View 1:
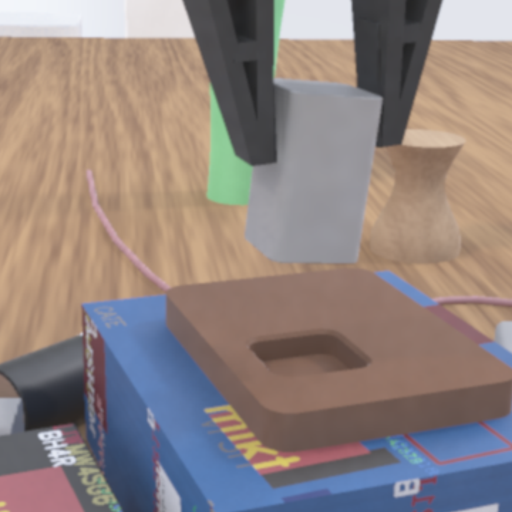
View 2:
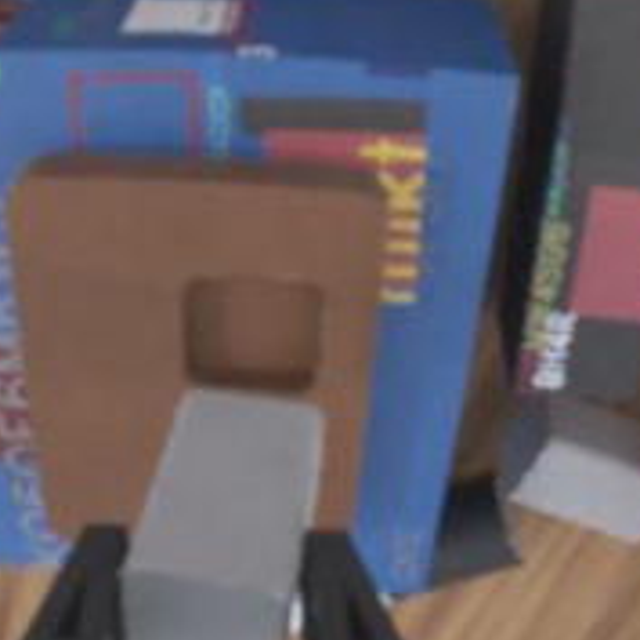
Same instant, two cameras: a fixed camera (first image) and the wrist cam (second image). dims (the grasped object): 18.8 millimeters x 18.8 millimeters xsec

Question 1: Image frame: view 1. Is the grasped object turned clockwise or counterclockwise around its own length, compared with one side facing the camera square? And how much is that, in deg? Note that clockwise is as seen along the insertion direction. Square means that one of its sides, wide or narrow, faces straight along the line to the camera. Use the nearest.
24.6 degrees counterclockwise
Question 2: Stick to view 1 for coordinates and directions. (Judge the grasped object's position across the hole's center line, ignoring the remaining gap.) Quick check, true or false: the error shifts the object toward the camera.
False
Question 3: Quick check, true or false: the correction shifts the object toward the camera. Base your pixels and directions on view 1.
True
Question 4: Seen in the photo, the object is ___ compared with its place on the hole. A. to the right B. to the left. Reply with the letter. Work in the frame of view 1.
B
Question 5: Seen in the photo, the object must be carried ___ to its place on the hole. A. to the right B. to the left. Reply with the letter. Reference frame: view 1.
A
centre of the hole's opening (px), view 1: [307, 351]
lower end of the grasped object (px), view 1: [299, 249]
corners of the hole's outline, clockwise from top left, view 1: [244, 339], [331, 328], [373, 364], [280, 377]
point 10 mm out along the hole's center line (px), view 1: [309, 306]
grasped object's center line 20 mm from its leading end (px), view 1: [313, 151]
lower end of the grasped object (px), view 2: [251, 450]
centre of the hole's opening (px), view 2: [254, 338]
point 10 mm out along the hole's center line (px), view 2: [249, 379]
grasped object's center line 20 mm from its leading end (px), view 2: [222, 556]
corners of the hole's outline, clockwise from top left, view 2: [185, 277], [327, 285], [318, 397], [187, 388]
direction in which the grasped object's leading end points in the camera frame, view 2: [0.17, -0.72, 0.67]
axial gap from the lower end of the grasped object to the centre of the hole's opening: 2.1 cm
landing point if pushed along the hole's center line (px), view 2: [261, 358]
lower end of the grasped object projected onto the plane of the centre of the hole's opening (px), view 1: [296, 346]
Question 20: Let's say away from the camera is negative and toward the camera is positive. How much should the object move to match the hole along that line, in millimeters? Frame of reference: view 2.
+3 mm
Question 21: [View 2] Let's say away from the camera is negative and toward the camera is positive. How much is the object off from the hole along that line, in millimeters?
-3 mm
